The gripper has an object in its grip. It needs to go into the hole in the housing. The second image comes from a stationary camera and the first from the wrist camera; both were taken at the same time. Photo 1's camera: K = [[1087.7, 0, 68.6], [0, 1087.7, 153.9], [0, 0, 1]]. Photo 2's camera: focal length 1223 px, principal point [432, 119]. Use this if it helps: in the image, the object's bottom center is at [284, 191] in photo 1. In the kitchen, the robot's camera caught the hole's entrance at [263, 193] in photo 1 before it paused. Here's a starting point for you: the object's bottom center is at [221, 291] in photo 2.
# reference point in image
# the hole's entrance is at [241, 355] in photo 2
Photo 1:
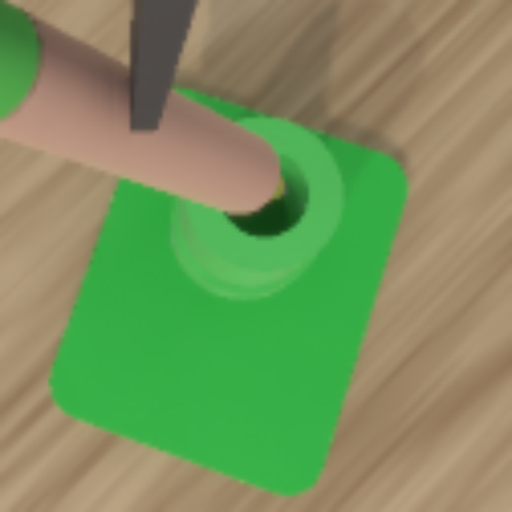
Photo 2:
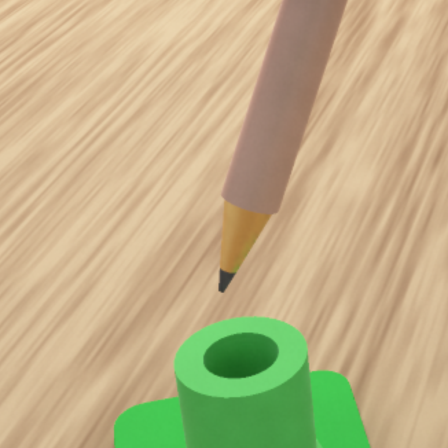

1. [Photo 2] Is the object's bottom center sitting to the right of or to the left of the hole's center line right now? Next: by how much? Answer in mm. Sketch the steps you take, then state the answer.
Bottom at [221, 291], hole at [241, 355]
Gap along the axis ≈ 17.9 mm
Pushed straight in, it lands at [229, 352]
Its miss has a component of 11.4 px to the left
Scale that way ≈ 4.16 px/mm
Offset = 11.4 / 4.16 = 2.7 mm
=> left, 2.7 mm
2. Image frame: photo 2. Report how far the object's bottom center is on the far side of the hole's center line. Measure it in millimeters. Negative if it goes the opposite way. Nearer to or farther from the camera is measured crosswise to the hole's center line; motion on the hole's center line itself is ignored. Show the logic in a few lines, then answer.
Bottom at [221, 291], hole at [241, 355]
Gap along the axis ≈ 17.9 mm
Pushed straight in, it lands at [229, 352]
Its miss has a component of 4.5 px further from the camera
Scale that way ≈ 2.43 px/mm
Offset = 4.5 / 2.43 = 1.9 mm
=> 1.9
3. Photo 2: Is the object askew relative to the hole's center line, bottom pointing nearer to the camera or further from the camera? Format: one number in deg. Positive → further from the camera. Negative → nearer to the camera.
-10
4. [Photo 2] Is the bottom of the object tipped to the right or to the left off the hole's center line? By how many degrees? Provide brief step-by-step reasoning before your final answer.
Bottom at [221, 291]
50 mm back along its center line: [284, 95]
If it were straight, that would be at [196, 101]
The difference has a component of 89.0 px to the right
At about 4.47 px/mm, that's 89.0 / 4.47 = 19.9 mm
Its top leans asin(19.9 / 50) = 23° that way, so its bottom points to the left
=> left, 23 deg
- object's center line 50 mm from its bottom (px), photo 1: [176, 145]
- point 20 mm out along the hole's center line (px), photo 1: [274, 175]
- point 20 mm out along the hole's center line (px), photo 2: [232, 286]
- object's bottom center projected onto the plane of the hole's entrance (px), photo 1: [273, 206]
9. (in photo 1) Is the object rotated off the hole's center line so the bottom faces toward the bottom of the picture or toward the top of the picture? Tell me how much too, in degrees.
0 deg
